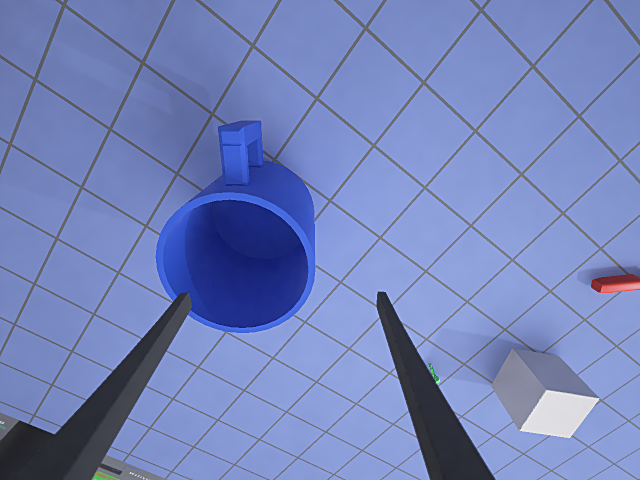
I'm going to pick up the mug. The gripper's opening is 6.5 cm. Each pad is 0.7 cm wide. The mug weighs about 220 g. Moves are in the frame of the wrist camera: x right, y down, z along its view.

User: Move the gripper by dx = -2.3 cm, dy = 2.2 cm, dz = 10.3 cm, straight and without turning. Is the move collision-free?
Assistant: No
